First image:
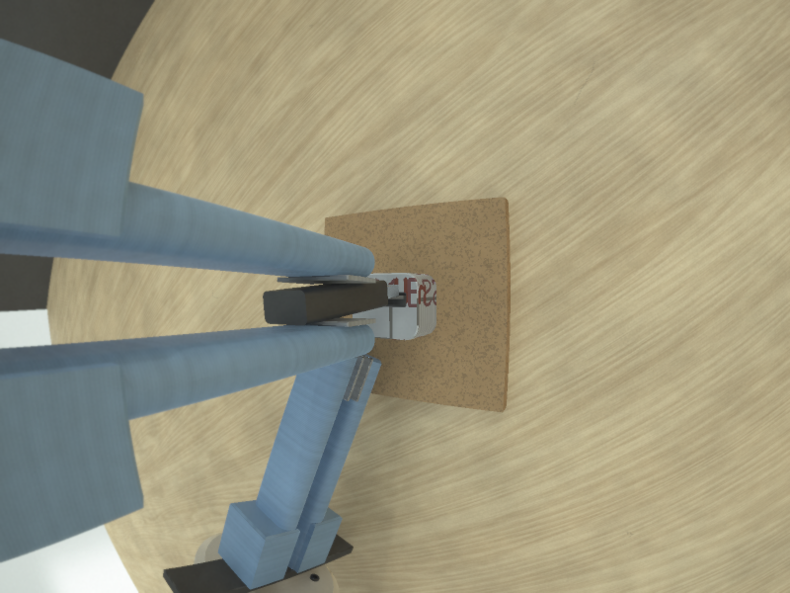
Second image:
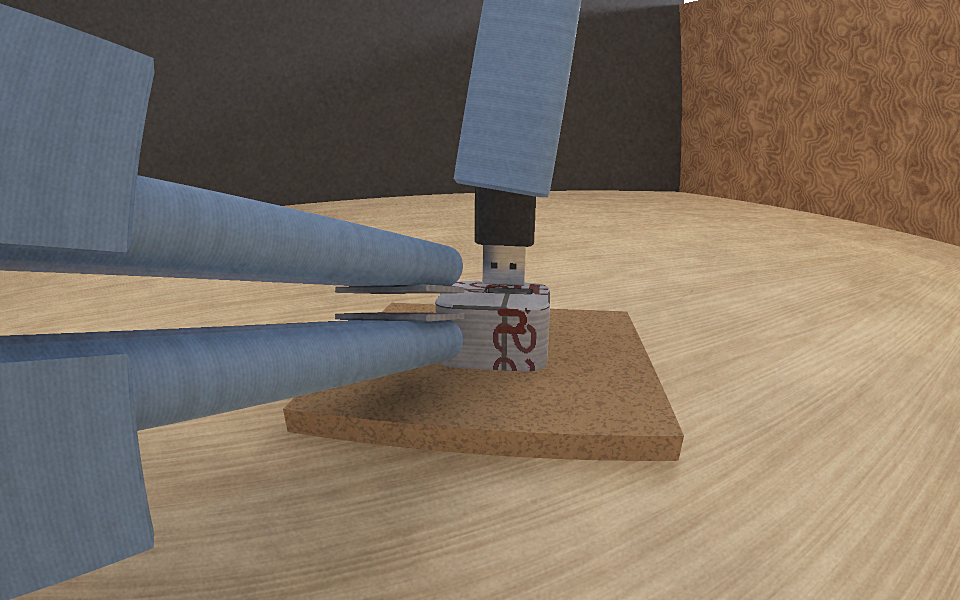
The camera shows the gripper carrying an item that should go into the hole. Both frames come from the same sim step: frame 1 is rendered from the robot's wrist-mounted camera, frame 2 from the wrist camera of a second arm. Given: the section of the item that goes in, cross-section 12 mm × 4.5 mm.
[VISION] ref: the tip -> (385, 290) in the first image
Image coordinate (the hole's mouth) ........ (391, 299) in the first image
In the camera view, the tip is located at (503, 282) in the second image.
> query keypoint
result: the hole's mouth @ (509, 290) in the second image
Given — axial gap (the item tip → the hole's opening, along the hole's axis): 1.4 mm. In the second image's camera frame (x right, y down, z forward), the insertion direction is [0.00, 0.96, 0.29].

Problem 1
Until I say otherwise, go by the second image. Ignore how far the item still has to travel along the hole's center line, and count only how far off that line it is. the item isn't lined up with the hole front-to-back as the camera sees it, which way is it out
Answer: back, away from the camera
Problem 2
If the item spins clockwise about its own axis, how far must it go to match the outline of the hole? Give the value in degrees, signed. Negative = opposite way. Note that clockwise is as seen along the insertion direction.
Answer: 1
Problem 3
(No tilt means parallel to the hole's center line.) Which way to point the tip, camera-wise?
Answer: Toward the camera.
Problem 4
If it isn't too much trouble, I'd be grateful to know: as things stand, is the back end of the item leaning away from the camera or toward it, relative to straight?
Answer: Toward
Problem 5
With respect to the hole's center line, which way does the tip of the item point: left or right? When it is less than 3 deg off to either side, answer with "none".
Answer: none
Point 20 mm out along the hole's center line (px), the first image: (361, 301)
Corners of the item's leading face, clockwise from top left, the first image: (371, 285), (398, 284), (399, 296), (372, 296)
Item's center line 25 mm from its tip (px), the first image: (347, 297)
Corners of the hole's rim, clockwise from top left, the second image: (487, 287), (531, 289), (531, 294), (485, 292)
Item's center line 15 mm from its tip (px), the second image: (505, 231)
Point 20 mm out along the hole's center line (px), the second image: (509, 219)
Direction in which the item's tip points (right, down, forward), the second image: [-0.01, 0.93, 0.36]
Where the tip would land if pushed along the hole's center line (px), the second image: (503, 287)
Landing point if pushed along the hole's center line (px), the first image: (387, 290)
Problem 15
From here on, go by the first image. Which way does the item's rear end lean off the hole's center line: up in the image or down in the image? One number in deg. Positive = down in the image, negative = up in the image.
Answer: 4
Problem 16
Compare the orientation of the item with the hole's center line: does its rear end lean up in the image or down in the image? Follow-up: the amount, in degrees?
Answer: 4 deg down
